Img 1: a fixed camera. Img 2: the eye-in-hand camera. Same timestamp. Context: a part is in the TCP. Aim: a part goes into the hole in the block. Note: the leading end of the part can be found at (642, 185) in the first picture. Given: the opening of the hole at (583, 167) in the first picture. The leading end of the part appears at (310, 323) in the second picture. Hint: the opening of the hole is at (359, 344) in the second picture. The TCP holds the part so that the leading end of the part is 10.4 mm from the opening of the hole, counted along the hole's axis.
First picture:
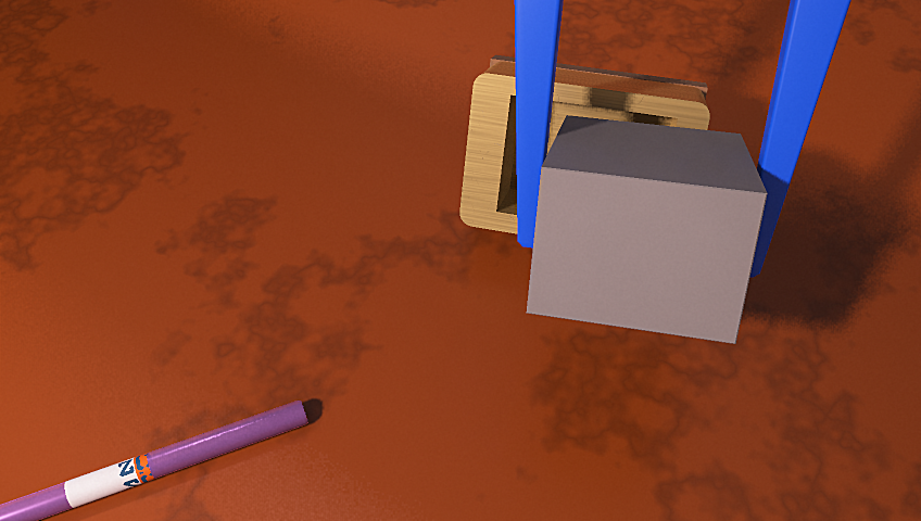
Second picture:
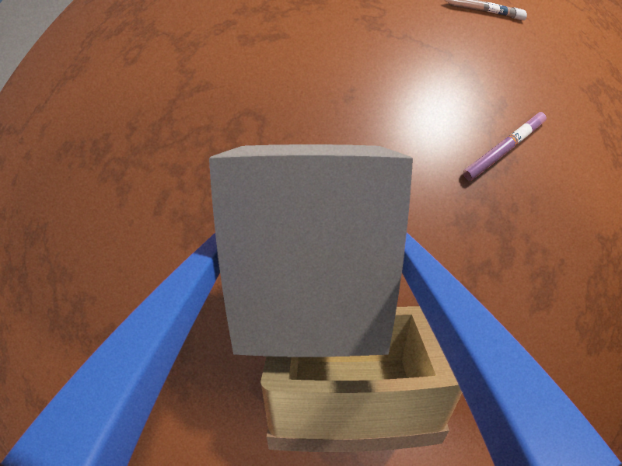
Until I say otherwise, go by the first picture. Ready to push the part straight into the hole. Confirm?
No. Roll the part 2° clockwise, as seen from its back end. Shift the part 20 mm left and 2 mm up in the image. Then guide it straight in.
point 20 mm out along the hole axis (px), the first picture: (578, 182)
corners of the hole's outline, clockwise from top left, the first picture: (510, 94), (677, 118), (653, 237), (496, 211)
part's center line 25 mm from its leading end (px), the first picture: (641, 208)
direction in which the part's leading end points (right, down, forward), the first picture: [0.21, -0.35, 0.91]
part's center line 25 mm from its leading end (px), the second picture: (310, 265)
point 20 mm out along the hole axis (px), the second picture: (364, 303)
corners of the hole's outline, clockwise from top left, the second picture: (296, 314), (411, 314), (436, 375), (288, 379)
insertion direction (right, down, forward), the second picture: [0.00, 0.94, 0.35]
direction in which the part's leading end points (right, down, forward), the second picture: [0.00, 0.94, 0.34]
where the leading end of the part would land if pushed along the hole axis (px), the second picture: (310, 343)
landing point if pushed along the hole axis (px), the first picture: (643, 176)
